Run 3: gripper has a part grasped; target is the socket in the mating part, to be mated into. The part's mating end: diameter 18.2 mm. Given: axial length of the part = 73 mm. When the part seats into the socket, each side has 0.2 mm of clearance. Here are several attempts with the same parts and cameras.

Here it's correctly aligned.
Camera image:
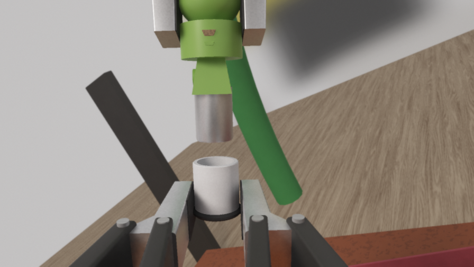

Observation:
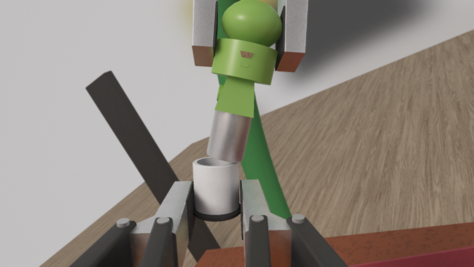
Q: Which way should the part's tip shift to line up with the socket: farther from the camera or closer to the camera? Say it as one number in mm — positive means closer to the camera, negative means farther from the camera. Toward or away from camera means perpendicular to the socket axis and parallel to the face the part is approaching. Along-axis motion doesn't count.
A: -1.9
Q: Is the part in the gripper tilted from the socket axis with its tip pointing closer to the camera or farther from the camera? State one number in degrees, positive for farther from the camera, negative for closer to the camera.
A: -0.8
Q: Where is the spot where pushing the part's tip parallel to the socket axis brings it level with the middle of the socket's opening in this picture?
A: (224, 161)

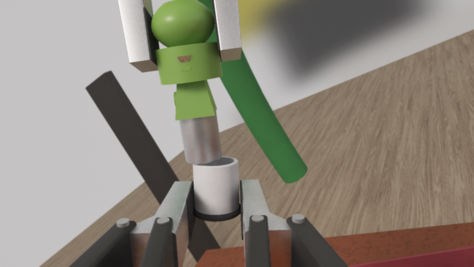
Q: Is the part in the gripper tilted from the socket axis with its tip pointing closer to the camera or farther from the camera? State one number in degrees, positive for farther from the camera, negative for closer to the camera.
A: 3.9
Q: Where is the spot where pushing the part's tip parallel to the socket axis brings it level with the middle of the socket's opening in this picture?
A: (204, 161)

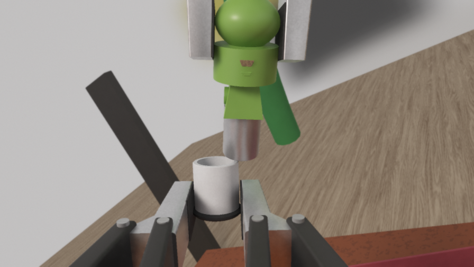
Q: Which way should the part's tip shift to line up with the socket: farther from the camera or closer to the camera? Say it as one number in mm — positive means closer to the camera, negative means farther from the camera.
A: 4.6
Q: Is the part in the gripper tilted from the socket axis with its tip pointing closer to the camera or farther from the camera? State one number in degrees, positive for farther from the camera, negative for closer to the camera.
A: 14.6
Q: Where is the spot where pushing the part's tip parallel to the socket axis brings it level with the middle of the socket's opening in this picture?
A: (240, 158)

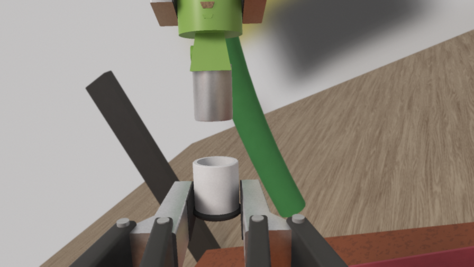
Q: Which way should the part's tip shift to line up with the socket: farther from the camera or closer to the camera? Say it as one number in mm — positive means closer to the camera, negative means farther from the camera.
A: -4.1
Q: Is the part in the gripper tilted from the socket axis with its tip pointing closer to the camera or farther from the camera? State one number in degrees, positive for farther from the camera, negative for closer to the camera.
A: 0.0
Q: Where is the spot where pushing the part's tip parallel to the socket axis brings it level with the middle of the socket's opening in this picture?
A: (215, 163)

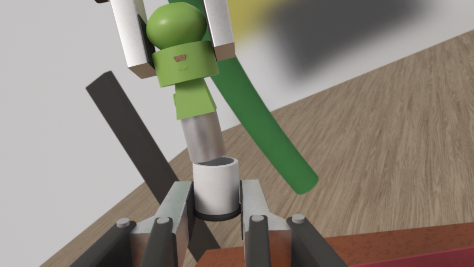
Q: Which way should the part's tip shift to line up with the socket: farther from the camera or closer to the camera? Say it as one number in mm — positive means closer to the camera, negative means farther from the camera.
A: 1.3
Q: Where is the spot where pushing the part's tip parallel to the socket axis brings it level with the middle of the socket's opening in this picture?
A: (209, 160)

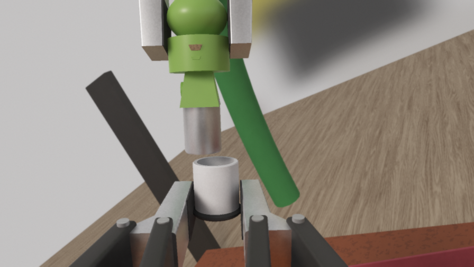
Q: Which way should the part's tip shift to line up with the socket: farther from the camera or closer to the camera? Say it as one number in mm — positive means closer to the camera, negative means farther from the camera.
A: 1.5
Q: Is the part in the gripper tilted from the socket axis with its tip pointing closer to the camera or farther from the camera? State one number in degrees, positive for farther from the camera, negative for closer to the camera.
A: -0.6
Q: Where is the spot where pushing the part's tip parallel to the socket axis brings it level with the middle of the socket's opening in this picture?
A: (203, 161)

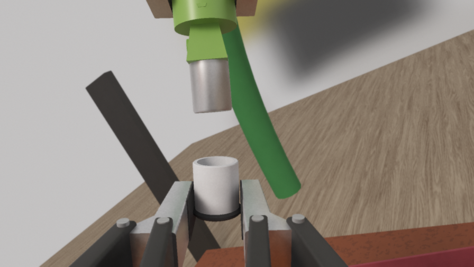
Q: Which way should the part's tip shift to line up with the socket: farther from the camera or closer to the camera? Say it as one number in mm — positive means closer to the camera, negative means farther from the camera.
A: -5.8
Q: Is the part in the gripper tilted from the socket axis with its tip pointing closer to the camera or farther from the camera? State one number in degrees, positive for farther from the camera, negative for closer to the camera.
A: -7.2
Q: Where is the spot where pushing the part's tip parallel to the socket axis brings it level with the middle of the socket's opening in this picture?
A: (214, 164)
